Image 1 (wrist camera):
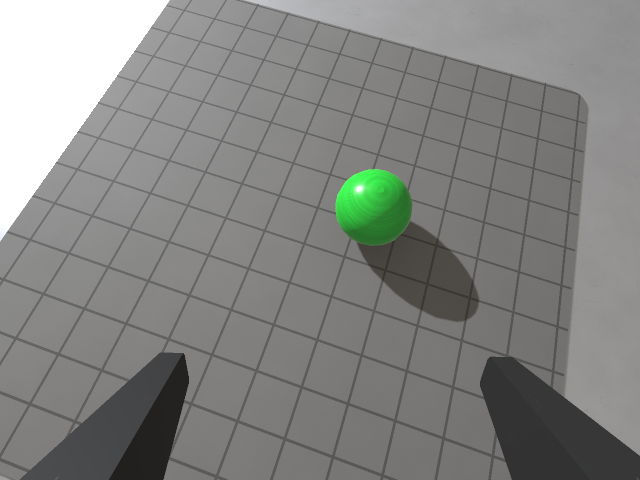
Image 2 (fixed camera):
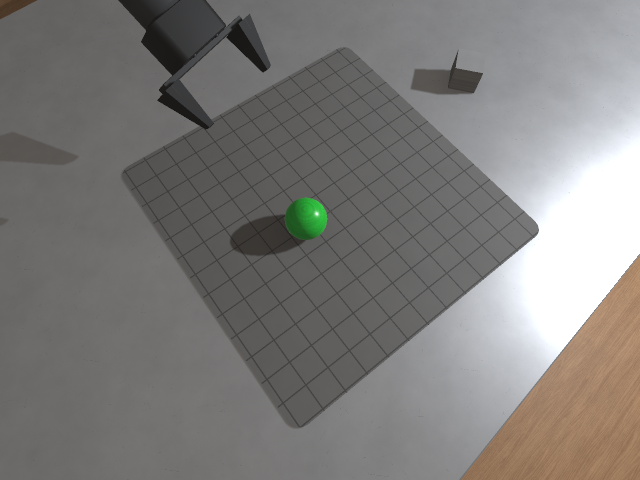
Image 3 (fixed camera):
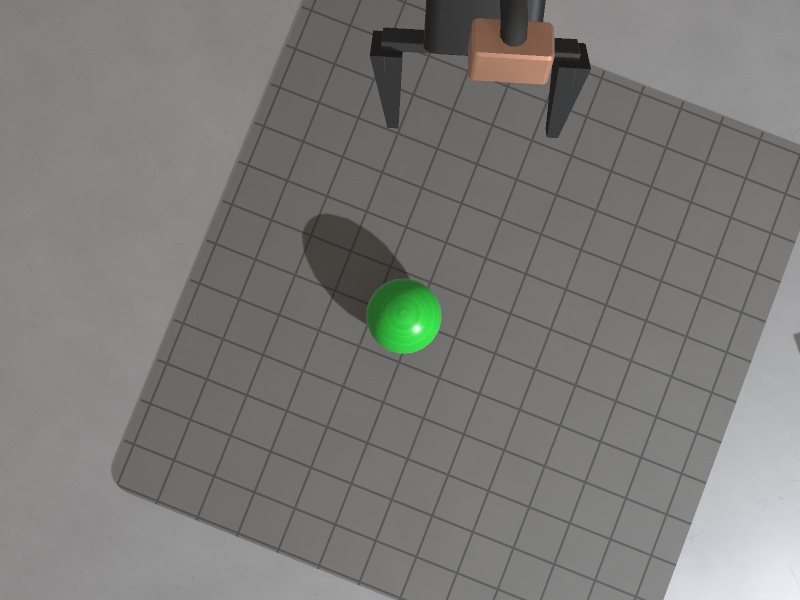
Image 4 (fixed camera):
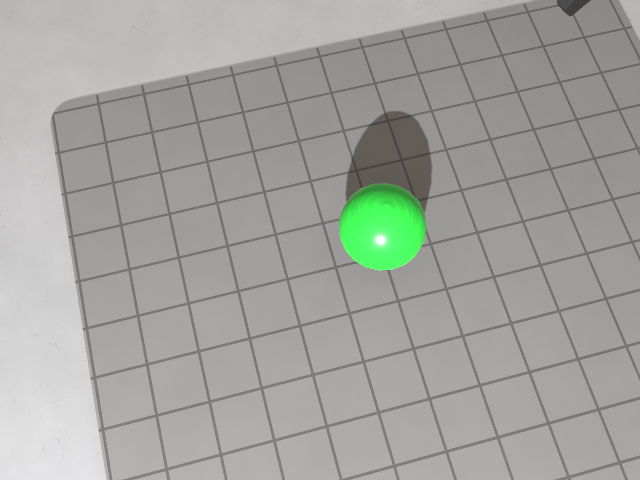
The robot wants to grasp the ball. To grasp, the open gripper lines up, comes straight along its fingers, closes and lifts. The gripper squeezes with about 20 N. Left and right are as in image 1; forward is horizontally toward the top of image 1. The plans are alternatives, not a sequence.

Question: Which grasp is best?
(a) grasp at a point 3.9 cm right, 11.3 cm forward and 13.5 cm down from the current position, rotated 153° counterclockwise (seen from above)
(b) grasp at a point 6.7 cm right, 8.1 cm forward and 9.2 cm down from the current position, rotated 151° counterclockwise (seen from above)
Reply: (a)

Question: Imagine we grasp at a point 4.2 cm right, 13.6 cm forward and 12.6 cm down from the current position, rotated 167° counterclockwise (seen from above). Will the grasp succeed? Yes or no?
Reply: No
